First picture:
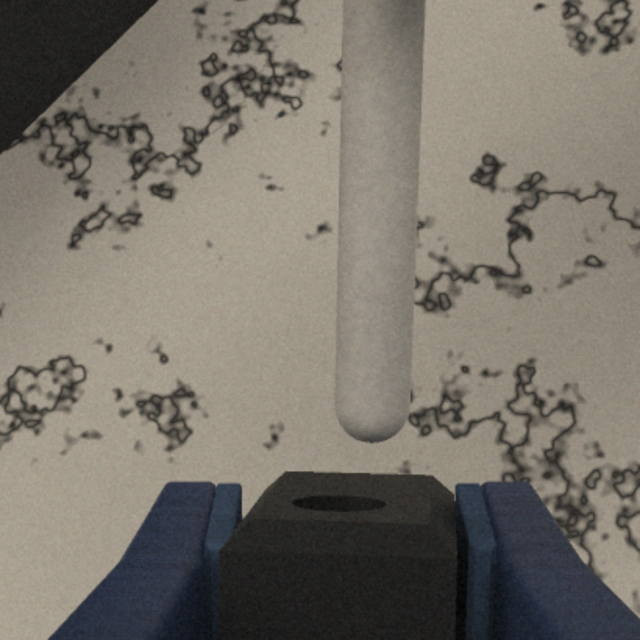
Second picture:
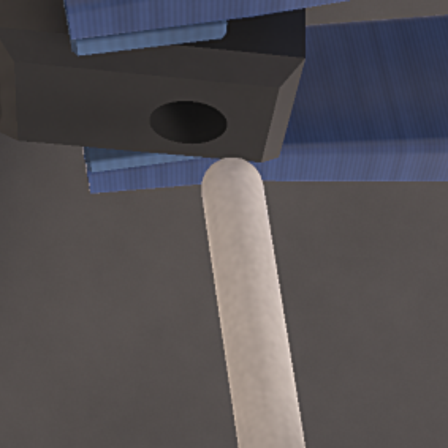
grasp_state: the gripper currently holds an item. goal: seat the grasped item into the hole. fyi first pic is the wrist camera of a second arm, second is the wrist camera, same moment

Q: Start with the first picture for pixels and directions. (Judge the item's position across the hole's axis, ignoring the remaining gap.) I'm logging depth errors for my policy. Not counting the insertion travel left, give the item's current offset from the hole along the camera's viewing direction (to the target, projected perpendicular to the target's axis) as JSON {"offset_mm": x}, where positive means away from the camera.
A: {"offset_mm": -4}

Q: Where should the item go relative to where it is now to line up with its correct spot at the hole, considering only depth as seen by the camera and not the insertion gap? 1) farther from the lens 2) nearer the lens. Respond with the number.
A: 1

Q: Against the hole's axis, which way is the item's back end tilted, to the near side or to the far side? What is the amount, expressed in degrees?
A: 9° to the near side

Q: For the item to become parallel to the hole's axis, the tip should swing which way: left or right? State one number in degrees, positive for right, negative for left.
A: 0

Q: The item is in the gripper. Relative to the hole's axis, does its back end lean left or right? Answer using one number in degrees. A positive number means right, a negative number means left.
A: 0

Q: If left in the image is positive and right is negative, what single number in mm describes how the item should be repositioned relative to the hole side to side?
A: +3 mm

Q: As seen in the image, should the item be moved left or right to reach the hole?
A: Left

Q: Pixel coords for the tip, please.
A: [371, 440]

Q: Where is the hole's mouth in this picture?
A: [339, 503]

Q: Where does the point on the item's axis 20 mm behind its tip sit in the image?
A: [378, 191]

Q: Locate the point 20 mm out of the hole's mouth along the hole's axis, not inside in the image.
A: [343, 264]

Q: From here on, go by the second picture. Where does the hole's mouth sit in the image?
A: [188, 122]

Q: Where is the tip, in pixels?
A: [228, 162]

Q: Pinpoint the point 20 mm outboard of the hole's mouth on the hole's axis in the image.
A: [181, 299]

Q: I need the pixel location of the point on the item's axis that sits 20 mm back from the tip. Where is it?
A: [256, 344]

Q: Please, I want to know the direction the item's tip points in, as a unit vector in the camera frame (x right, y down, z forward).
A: [-0.15, -0.94, 0.32]

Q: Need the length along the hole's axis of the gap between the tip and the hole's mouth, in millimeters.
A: 6

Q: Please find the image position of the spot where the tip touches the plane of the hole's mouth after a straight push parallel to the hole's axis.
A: [229, 111]

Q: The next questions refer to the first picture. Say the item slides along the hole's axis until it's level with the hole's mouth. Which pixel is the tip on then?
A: [369, 512]
